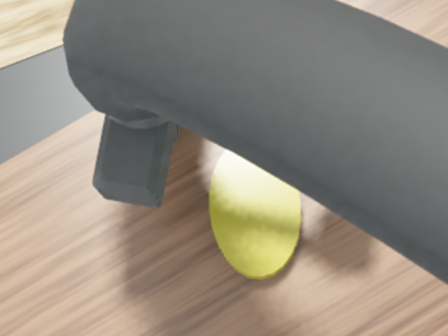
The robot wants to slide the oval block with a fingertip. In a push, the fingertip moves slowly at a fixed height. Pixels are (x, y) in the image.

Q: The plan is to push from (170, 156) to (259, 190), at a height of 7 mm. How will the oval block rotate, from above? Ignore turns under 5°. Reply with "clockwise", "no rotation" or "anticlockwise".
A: clockwise
